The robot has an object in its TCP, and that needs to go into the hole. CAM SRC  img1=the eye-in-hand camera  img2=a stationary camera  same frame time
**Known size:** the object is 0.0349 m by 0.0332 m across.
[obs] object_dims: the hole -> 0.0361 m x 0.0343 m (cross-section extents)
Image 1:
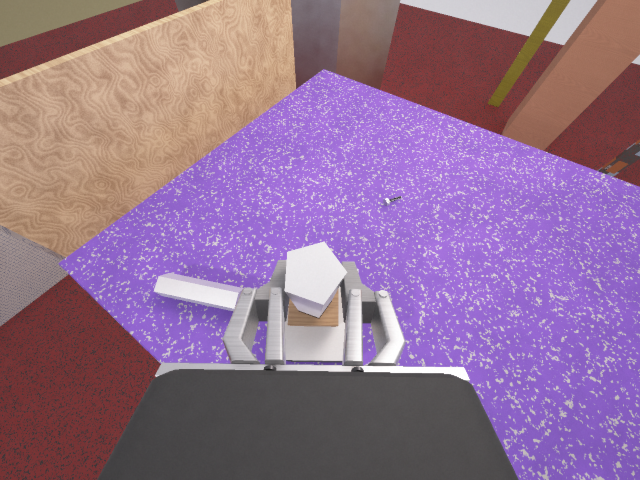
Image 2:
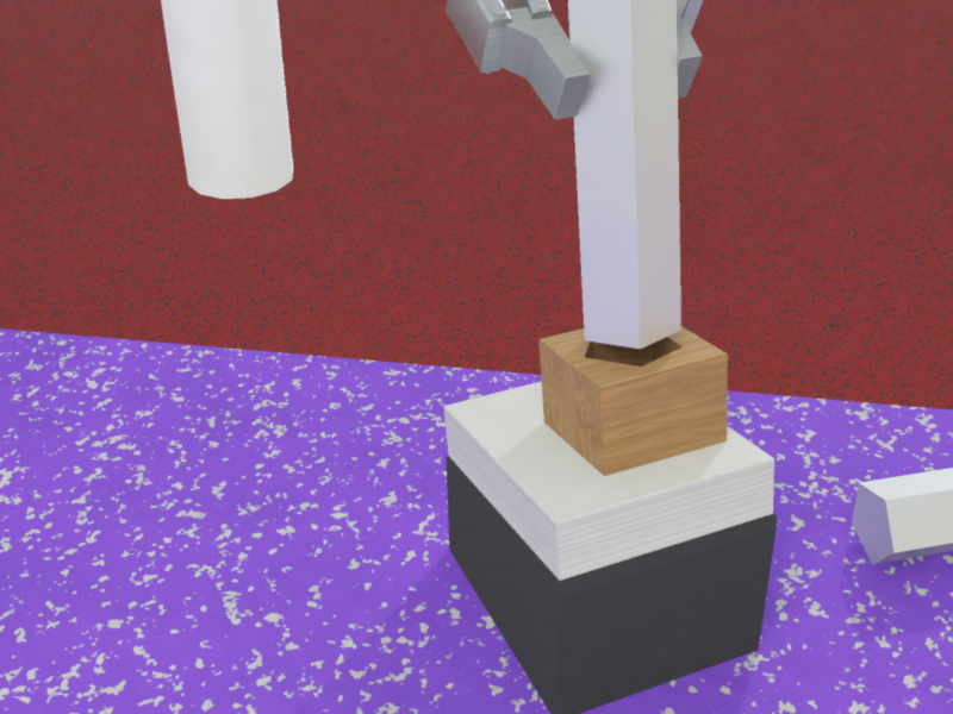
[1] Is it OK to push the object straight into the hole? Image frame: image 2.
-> Yes. It's lined up and straight, so guide it straight in.
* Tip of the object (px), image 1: (313, 299)
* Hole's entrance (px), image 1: (313, 300)
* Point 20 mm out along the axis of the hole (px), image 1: (313, 297)
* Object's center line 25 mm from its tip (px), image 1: (313, 296)
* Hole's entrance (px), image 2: (630, 345)
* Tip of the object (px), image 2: (629, 329)
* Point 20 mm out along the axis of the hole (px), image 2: (628, 294)
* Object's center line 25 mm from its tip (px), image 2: (627, 264)
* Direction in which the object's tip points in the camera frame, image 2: [0.08, 0.91, 0.40]
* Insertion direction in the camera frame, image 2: [0.08, 0.91, 0.40]
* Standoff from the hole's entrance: 7 mm
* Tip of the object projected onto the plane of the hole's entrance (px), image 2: (630, 345)
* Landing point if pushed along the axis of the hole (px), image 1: (313, 300)
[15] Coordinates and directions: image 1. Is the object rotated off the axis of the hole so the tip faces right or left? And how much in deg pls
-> 0°
